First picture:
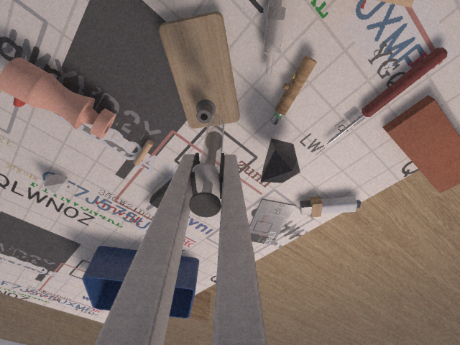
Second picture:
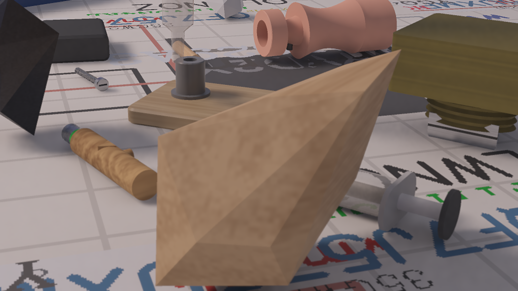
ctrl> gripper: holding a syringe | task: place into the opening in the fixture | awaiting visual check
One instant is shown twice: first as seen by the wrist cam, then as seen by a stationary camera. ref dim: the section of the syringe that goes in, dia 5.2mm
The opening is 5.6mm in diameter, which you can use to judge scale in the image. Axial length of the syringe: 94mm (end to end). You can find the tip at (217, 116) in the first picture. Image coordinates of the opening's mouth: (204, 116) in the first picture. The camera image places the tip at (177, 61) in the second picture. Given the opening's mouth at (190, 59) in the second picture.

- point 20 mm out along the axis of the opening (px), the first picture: (200, 130)
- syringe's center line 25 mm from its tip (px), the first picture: (215, 132)
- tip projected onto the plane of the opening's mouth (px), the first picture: (217, 115)
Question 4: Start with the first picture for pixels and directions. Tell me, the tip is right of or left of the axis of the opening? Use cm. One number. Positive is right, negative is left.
1.0
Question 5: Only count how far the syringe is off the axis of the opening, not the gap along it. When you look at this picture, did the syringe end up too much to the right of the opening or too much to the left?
right
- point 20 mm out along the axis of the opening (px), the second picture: (189, 9)
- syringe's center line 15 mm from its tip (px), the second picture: (177, 23)
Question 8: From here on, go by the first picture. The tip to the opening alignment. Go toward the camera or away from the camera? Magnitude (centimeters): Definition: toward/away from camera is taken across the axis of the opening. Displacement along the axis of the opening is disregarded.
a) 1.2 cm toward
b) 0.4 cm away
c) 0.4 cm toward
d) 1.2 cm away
b
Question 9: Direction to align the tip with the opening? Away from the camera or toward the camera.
away
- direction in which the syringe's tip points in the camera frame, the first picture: [0.02, -0.60, 0.80]
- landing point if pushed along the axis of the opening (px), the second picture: (177, 65)
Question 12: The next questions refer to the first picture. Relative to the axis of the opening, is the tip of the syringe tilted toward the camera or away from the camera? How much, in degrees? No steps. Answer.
2° away
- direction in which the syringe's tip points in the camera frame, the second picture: [-0.04, 0.92, 0.38]
